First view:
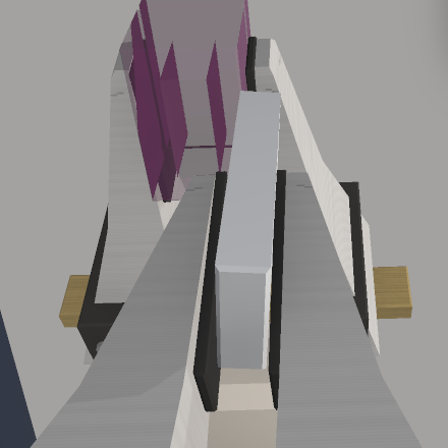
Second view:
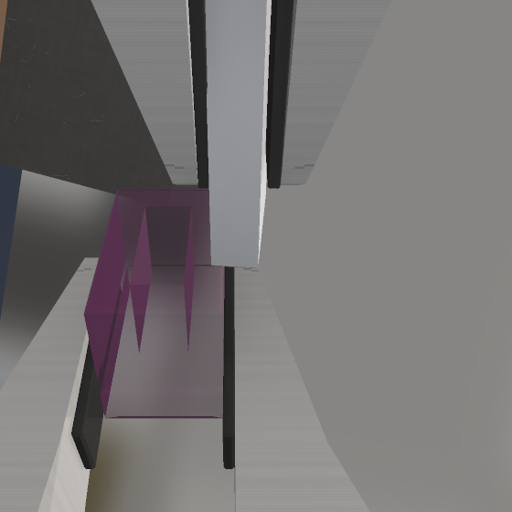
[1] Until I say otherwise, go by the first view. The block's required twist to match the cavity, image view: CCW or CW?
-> CCW
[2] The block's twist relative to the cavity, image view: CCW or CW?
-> CW
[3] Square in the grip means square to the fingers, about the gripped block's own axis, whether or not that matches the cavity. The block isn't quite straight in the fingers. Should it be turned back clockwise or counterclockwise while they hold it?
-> It should be turned back counterclockwise, 6 degrees.
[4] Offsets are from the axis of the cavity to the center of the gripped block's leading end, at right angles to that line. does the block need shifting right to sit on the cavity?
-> no
